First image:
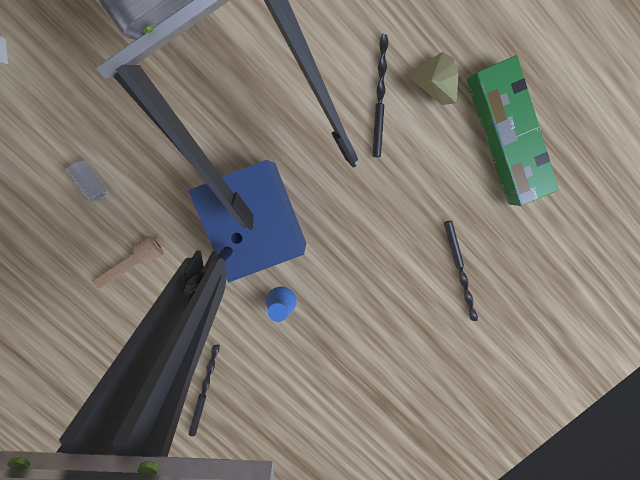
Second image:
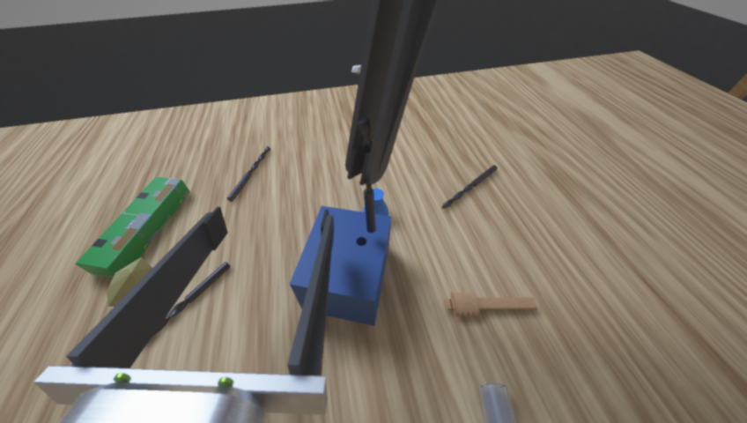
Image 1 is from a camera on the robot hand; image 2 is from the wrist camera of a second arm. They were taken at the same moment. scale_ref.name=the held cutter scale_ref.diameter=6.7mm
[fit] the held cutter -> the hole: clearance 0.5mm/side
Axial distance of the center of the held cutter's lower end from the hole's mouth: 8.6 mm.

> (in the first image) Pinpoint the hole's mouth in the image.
(236, 238)
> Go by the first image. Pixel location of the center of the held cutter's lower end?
(227, 251)
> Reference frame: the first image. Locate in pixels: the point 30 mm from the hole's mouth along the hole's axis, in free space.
(225, 246)
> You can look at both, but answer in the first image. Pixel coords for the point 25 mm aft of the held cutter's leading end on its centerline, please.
(219, 259)
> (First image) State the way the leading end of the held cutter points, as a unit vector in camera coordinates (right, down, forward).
[-0.06, -0.17, 0.98]
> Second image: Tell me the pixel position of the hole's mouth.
(361, 241)
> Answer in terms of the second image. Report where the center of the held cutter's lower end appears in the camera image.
(371, 229)
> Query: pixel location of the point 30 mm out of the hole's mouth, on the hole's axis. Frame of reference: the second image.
(360, 215)
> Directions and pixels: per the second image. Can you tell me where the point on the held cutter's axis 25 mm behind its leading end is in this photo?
(369, 206)
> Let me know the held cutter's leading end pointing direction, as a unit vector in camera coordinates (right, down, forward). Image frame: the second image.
[0.06, 0.68, 0.73]
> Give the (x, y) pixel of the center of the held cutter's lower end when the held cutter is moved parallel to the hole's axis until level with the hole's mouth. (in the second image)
(371, 236)
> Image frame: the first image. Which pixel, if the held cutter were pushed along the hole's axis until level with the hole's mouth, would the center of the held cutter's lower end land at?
(231, 248)
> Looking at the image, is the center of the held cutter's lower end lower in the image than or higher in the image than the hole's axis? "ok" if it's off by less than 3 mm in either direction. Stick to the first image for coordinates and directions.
lower
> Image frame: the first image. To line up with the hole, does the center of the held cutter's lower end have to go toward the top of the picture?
yes
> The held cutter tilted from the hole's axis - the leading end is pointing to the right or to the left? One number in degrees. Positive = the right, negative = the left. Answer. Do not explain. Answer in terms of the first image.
-3
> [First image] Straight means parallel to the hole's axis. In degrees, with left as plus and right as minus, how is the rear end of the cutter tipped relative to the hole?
-3°
